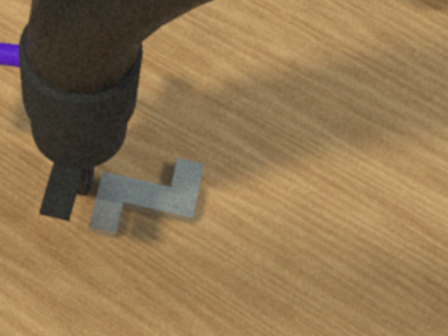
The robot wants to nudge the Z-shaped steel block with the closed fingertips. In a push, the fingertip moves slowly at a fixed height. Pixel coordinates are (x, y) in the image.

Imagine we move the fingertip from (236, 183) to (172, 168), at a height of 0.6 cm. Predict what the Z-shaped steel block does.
It slides, and turns counterclockwise by about 20° (seen from above).
